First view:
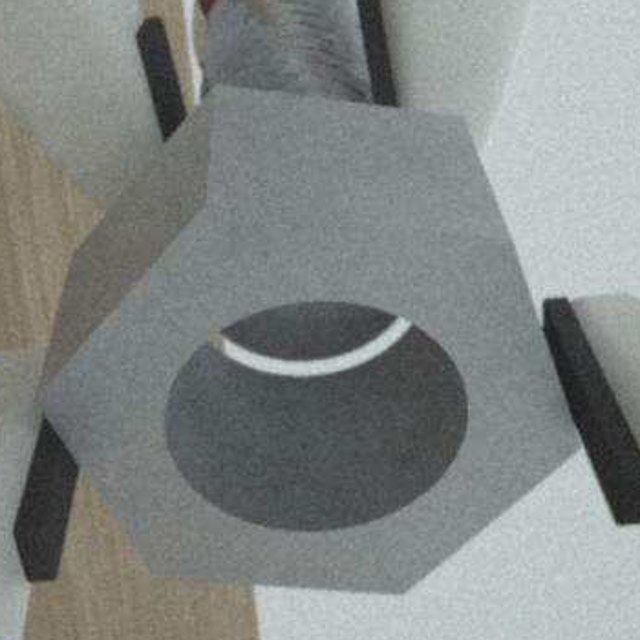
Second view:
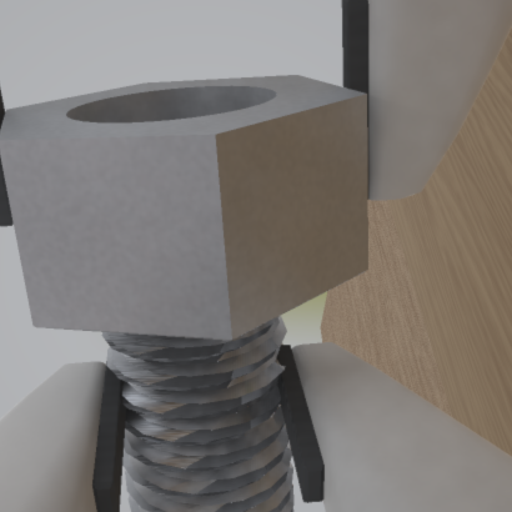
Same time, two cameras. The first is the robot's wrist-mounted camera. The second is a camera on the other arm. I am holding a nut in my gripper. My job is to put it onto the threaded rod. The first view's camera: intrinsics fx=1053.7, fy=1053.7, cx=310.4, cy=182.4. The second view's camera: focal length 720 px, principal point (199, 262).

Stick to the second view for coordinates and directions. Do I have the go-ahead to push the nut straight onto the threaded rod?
Yes. It's lined up and straight, so guide it straight on.
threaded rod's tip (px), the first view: (305, 273)
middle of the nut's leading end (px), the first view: (305, 277)
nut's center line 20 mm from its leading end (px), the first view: (316, 421)
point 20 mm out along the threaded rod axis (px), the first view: (317, 415)
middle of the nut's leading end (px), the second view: (188, 265)
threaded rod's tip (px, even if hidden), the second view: (188, 270)
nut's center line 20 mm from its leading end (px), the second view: (171, 105)
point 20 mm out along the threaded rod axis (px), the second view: (171, 111)
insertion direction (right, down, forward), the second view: [0.09, 0.93, 0.35]
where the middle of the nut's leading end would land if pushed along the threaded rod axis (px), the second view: (188, 270)
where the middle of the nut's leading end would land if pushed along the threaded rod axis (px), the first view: (304, 273)
